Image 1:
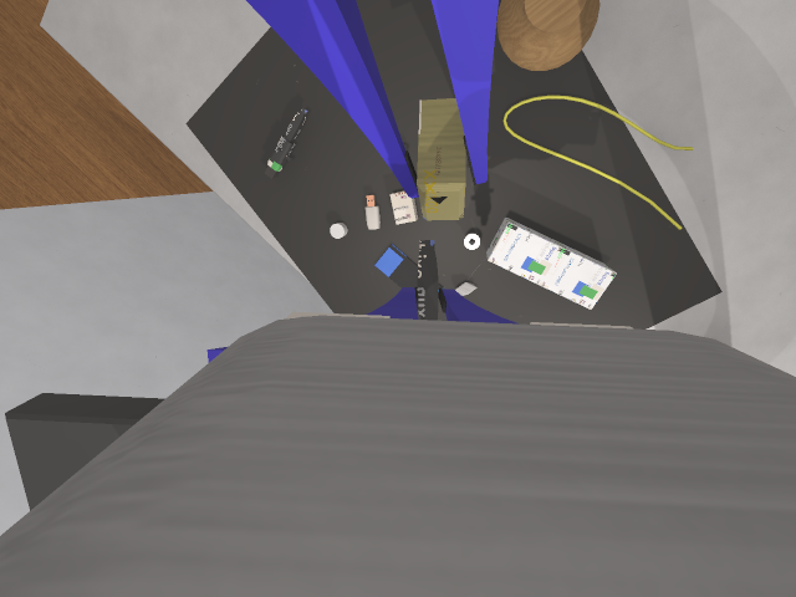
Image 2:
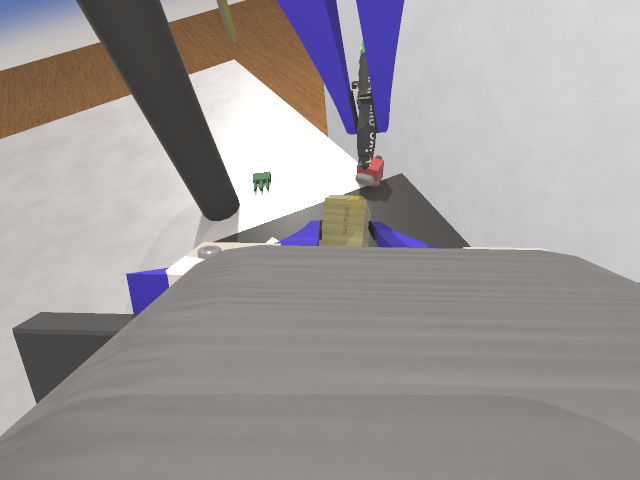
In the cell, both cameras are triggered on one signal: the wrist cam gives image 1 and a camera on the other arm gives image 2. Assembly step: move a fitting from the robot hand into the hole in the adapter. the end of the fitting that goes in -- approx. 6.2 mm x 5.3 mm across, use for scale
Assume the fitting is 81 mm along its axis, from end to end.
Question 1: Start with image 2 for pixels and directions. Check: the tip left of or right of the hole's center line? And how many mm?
right, 5.1 mm
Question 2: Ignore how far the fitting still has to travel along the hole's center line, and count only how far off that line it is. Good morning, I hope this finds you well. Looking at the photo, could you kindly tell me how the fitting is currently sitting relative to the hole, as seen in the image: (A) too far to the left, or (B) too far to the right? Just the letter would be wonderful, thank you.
B
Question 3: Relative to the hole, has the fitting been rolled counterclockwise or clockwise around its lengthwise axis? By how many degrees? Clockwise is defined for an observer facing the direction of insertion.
Unclear from this view: somewhere between 16 degrees clockwise and 23 degrees counterclockwise. I'd look again from closer, or from another side.
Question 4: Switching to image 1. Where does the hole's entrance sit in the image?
(438, 199)
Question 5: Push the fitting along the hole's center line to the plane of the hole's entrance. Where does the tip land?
(428, 203)
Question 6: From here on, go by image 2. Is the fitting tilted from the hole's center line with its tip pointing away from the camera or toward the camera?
toward
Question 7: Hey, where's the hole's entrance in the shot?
(350, 198)
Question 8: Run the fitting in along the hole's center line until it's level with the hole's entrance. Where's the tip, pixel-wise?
(361, 201)
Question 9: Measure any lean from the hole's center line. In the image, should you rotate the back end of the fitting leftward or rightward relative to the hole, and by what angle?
Rightward, 2°
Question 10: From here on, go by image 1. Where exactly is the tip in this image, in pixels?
(427, 241)
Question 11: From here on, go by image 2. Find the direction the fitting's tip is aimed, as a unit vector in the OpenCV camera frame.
[-0.09, 0.98, -0.19]
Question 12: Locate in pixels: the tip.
(364, 167)
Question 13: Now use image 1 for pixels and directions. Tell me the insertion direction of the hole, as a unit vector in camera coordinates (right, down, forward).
[0.05, -0.97, 0.22]
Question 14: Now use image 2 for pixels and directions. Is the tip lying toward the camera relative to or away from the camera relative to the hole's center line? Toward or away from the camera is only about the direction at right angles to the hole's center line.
away
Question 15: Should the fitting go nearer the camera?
Yes
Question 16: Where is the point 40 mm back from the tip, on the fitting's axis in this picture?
(369, 97)
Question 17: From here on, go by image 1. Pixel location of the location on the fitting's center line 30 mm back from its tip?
(428, 311)
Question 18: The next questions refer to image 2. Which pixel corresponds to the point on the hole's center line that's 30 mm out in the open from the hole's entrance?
(356, 140)
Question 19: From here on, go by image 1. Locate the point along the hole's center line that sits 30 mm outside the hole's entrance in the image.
(437, 267)
